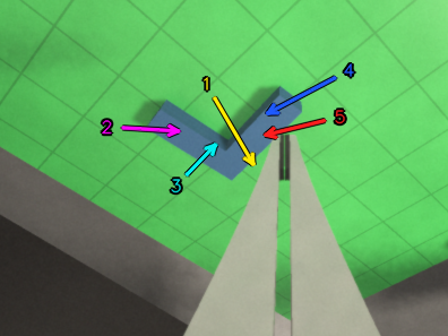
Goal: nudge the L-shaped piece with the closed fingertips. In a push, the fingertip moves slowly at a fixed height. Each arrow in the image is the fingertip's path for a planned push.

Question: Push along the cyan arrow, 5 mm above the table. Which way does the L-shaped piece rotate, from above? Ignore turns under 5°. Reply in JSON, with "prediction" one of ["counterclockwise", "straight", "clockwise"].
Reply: {"prediction": "straight"}
